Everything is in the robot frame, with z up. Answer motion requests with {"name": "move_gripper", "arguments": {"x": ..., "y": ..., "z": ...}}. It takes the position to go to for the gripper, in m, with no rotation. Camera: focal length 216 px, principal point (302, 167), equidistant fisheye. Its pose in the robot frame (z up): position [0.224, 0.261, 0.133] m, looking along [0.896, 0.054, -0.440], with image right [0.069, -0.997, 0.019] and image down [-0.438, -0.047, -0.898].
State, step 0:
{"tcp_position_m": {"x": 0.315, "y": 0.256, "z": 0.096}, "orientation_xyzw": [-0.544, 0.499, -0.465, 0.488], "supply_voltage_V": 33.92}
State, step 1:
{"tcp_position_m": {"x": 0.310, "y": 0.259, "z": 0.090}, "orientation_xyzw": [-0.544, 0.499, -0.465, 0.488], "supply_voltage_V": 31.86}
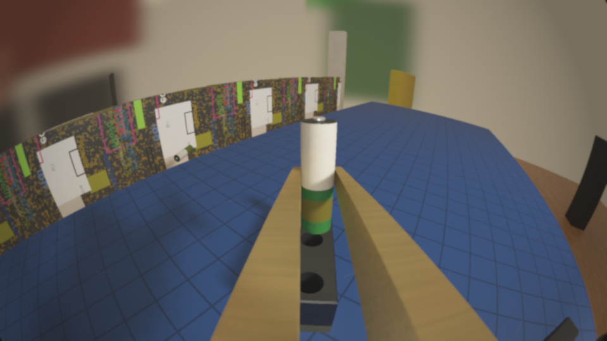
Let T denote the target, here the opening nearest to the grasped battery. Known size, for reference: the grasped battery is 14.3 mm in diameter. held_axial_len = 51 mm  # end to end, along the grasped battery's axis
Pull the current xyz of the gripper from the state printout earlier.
{"x": 0.310, "y": 0.259, "z": 0.090}

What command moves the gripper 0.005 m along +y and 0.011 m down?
{"name": "move_gripper", "arguments": {"x": 0.310, "y": 0.264, "z": 0.079}}

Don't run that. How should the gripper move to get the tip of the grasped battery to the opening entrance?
{"name": "move_gripper", "arguments": {"x": 0.303, "y": 0.260, "z": 0.051}}

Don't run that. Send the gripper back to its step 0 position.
{"name": "move_gripper", "arguments": {"x": 0.315, "y": 0.256, "z": 0.096}}
